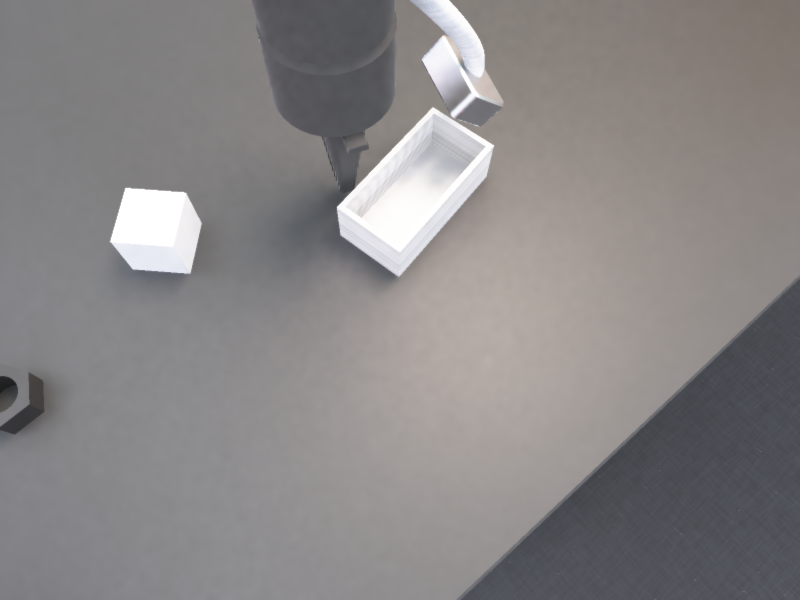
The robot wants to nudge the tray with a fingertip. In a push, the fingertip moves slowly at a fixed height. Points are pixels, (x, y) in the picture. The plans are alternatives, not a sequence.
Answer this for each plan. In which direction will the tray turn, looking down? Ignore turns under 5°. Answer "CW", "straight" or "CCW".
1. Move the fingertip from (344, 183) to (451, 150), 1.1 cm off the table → CW
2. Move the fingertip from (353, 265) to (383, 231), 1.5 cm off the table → straight
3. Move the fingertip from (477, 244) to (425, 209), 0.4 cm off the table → straight
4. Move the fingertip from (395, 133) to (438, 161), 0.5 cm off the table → CW
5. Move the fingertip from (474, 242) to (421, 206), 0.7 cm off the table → straight
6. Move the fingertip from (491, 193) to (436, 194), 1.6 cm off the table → CCW
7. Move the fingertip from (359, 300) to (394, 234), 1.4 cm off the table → straight
